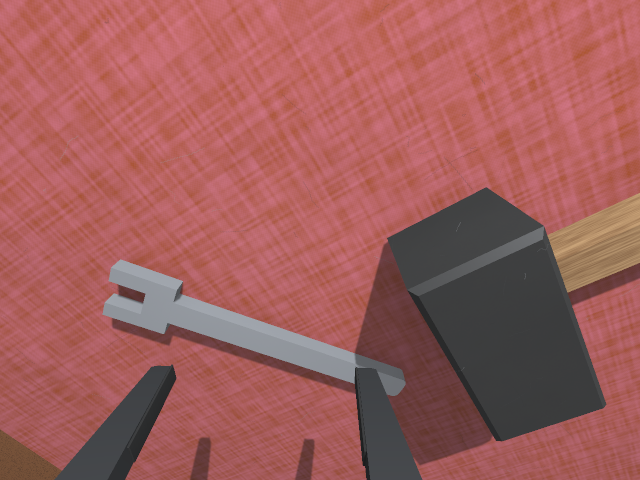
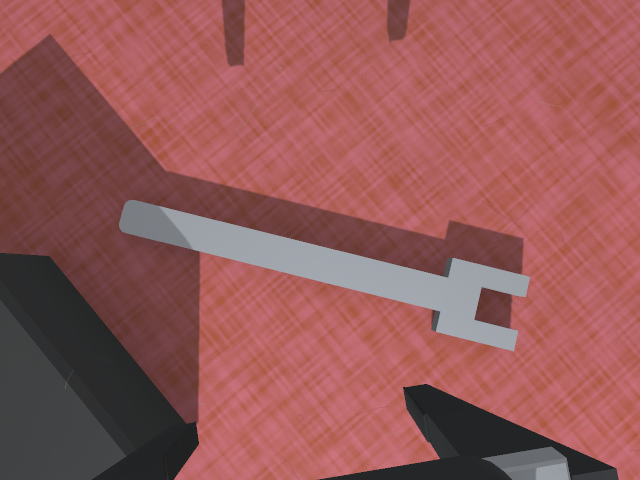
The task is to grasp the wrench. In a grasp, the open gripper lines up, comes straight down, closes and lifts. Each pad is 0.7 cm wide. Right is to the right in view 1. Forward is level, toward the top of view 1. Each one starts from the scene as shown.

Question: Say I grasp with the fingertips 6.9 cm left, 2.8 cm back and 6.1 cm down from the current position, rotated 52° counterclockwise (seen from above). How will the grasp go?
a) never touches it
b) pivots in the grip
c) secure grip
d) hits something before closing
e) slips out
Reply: a

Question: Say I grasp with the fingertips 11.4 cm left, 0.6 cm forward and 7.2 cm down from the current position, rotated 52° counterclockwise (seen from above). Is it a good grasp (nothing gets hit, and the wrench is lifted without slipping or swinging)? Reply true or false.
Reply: false

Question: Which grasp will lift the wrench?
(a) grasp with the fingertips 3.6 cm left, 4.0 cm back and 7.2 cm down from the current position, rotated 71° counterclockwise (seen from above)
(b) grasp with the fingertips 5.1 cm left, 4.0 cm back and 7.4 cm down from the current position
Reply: (a)

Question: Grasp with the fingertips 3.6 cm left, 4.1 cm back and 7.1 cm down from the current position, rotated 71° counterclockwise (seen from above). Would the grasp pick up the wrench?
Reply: Yes.

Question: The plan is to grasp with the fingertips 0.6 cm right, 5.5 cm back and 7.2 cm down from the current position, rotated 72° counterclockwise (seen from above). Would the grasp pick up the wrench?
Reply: Yes.

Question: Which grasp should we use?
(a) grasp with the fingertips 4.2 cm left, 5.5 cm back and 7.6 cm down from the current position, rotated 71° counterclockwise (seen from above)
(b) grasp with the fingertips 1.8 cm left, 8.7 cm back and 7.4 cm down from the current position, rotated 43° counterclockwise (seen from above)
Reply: (a)
